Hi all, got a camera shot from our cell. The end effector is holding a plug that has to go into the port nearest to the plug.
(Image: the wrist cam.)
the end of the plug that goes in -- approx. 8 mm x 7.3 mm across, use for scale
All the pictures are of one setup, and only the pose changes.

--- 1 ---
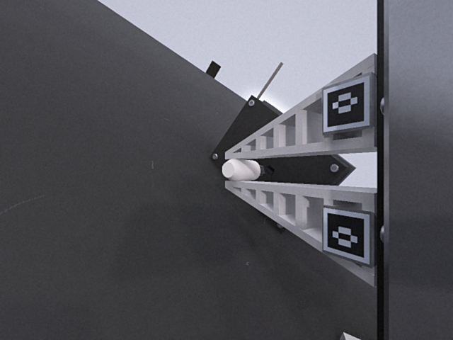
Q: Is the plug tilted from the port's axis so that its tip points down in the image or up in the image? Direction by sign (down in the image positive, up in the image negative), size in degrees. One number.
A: 1

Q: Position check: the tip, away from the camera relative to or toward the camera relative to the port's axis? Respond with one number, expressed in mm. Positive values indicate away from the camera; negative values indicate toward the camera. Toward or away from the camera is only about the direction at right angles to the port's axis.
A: -0.2
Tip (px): (259, 170)
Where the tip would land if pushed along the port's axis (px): (269, 170)
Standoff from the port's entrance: 18.3 mm

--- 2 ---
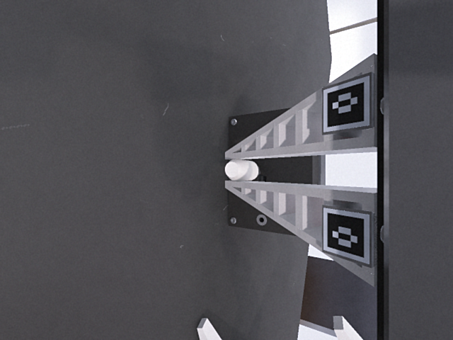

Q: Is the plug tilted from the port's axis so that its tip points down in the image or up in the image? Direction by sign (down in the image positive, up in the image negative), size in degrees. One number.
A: 1

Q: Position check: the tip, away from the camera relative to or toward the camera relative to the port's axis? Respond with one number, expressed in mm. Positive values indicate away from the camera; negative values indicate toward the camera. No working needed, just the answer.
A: 0.1
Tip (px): (255, 170)
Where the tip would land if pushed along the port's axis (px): (261, 170)
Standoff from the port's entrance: 11.9 mm

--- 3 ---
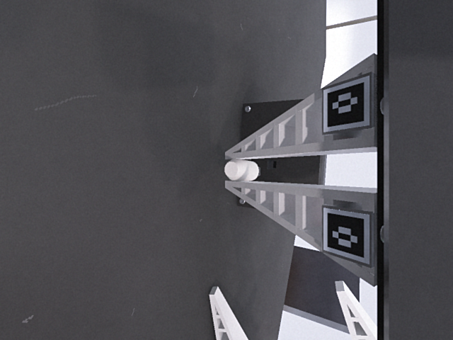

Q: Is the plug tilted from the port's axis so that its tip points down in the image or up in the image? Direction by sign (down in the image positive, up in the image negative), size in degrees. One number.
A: 2

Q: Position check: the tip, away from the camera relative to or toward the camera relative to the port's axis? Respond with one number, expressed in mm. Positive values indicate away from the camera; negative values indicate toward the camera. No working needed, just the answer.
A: 3.4
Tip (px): (256, 171)
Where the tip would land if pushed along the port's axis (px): (267, 171)

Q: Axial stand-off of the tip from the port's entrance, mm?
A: Unclear at this size: probably 24 to 44 mm. A closer look would settle it.

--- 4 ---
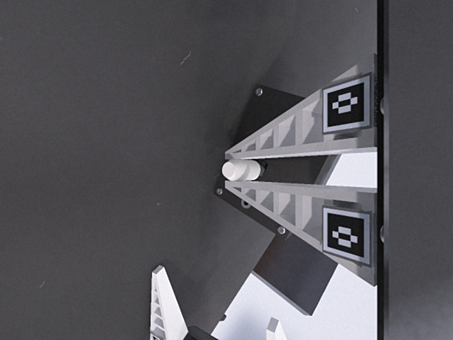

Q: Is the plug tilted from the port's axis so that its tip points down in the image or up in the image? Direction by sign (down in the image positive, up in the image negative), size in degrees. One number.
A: 1

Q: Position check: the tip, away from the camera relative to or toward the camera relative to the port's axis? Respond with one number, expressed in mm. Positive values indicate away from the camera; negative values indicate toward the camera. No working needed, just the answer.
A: 1.3
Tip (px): (259, 170)
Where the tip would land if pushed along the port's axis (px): (260, 170)
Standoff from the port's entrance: 2.2 mm

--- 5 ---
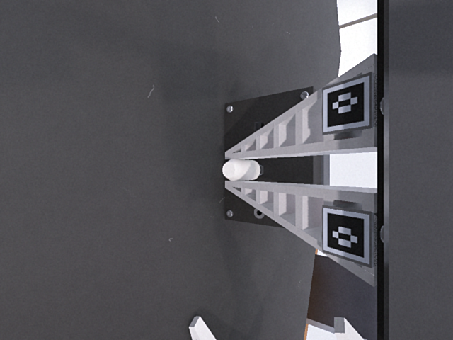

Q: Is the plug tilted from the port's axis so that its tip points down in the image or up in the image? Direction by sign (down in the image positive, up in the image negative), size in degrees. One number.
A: 0

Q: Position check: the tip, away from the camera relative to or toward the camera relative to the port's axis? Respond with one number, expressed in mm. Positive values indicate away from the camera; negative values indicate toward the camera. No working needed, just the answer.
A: 0.0
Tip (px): (259, 170)
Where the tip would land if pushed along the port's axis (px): (259, 170)
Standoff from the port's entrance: 0.1 mm

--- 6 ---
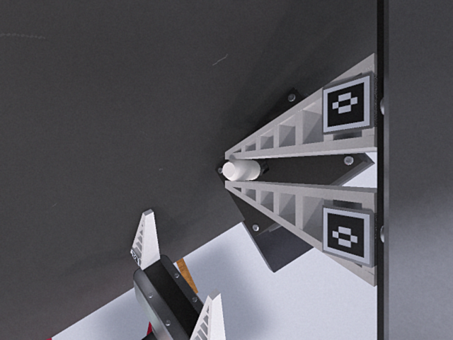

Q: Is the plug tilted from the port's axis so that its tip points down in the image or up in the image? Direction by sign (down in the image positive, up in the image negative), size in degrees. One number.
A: 0

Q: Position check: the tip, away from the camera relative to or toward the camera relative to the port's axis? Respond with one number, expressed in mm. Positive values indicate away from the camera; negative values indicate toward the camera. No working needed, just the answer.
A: -1.2
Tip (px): (259, 170)
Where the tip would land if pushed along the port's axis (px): (265, 169)
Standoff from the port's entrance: 10.1 mm

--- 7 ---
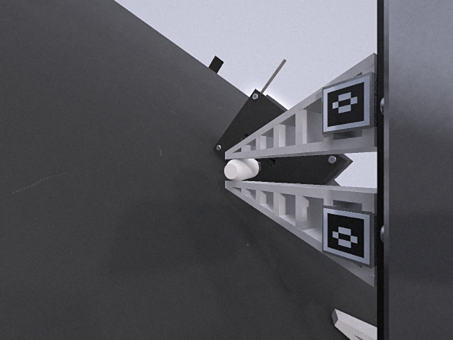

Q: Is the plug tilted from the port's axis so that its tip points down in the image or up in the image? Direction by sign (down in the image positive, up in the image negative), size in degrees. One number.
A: -4
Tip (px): (256, 166)
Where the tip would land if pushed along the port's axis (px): (270, 167)
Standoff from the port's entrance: 26.8 mm

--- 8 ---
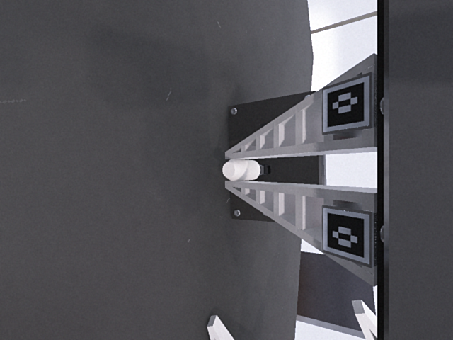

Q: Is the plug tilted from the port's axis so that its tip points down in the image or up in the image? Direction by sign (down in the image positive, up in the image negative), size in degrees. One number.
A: 1

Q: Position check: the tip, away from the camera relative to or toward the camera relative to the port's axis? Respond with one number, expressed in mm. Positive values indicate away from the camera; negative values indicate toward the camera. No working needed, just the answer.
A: 2.1
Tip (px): (259, 170)
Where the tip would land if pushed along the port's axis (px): (263, 169)

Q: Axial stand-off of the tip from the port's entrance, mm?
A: Unclear at this size: probably 3 to 22 mm. A closer look would settle it.
